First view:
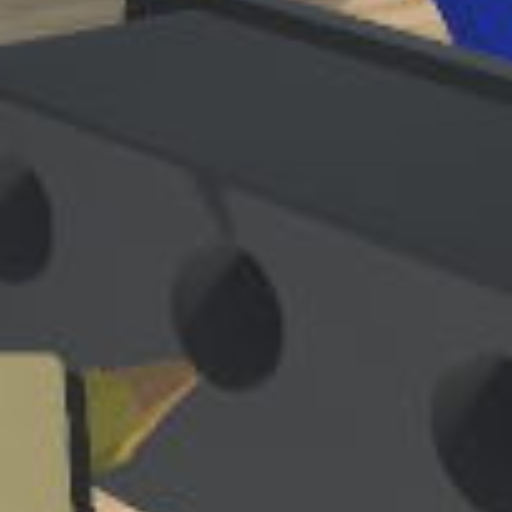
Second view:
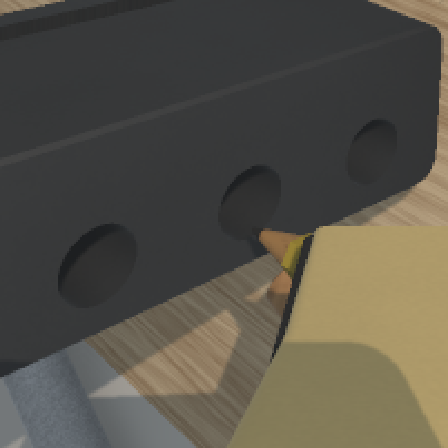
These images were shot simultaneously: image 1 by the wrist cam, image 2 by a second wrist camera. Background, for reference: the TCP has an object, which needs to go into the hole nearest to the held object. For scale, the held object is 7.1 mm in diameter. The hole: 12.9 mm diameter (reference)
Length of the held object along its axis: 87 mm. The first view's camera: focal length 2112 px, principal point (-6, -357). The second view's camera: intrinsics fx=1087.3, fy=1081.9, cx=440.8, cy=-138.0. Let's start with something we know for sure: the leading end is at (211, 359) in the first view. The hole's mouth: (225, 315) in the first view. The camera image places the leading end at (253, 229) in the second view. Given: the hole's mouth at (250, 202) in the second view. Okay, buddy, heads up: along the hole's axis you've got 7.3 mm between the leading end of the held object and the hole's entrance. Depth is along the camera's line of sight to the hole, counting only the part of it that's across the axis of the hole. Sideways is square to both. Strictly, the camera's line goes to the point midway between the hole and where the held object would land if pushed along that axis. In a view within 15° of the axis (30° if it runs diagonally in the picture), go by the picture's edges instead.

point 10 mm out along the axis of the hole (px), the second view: (289, 226)
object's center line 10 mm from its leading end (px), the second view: (291, 251)
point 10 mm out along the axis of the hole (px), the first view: (143, 342)
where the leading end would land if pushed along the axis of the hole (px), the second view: (225, 211)
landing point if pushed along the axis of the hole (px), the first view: (271, 338)
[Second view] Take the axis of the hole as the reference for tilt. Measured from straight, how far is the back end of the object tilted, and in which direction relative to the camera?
5°, toward the camera
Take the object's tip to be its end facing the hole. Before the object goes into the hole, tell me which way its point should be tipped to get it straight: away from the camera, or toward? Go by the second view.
Toward
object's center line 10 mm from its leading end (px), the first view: (128, 402)
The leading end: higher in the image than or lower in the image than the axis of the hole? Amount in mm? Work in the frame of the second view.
lower, 3.3 mm
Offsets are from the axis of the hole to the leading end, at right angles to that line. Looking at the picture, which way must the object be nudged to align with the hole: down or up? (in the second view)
Up
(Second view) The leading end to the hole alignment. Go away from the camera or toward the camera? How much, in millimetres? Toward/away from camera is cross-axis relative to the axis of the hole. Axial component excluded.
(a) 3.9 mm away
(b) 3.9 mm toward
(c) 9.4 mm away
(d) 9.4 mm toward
a
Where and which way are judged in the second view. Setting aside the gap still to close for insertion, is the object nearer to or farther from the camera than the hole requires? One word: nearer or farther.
nearer
